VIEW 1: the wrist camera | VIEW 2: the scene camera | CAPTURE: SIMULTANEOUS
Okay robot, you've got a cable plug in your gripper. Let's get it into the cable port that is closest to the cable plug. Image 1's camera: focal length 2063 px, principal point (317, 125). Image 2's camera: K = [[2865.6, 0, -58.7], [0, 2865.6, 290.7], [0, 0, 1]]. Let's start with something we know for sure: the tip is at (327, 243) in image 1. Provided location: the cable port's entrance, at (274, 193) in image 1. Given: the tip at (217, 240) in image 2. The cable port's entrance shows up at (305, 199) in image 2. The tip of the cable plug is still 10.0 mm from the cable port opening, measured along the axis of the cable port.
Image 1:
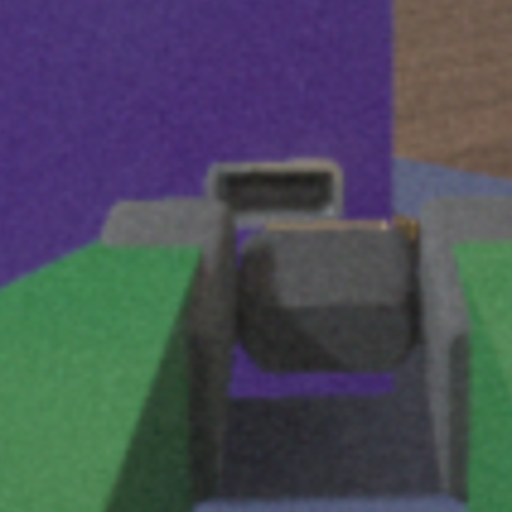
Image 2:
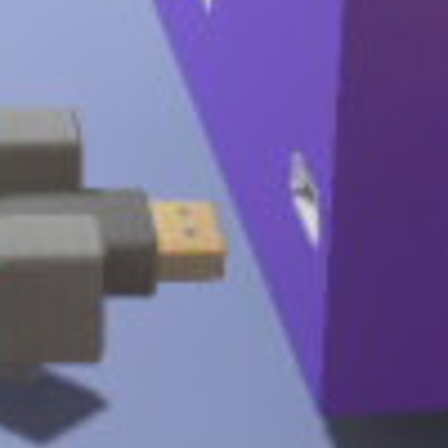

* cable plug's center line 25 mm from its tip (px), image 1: (328, 334)
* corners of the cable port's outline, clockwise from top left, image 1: (214, 171), (334, 169), (334, 215), (215, 218)
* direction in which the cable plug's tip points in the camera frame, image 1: [0.00, -0.22, 0.98]
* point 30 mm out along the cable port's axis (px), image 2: (20, 216)
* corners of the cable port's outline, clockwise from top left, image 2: (296, 156), (317, 204), (315, 242), (294, 194)
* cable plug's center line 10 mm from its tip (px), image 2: (121, 242)
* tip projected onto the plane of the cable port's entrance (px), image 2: (313, 234)
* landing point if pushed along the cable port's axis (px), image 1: (322, 212)
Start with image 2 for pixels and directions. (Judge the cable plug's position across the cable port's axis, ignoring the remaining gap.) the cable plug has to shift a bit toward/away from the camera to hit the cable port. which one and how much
away, 2.9 mm
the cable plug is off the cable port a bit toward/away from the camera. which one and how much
toward, 2.9 mm
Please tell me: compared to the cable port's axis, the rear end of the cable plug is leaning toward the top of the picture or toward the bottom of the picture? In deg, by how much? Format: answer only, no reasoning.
up, 2°
